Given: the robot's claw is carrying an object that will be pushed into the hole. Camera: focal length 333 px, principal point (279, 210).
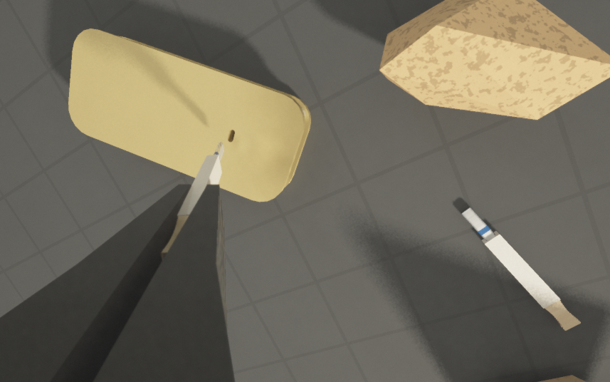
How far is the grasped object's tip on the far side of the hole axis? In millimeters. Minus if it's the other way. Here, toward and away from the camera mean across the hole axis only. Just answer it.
2
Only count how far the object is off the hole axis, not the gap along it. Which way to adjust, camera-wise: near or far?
Near.
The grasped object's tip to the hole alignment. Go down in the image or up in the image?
Up
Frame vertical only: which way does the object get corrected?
Toward the top
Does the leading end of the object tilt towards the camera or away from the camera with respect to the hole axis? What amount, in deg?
9 deg away
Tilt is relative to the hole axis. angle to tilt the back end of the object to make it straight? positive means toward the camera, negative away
-9°
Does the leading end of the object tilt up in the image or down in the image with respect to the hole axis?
Up
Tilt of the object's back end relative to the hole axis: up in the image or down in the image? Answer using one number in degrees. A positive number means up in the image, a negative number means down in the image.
-17
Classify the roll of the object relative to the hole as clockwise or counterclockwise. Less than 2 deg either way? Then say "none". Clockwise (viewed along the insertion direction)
Counterclockwise
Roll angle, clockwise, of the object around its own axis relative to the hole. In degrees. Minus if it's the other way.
-21
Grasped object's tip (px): (221, 147)
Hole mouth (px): (231, 135)
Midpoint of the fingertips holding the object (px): (203, 204)
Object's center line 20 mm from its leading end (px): (211, 171)
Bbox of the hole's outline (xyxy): [227, 129, 234, 142]
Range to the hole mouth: 12.8 cm
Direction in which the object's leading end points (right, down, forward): [0.00, -0.52, 0.85]
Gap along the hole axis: 7 mm
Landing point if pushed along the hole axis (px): (229, 144)
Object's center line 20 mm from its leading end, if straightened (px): (195, 155)
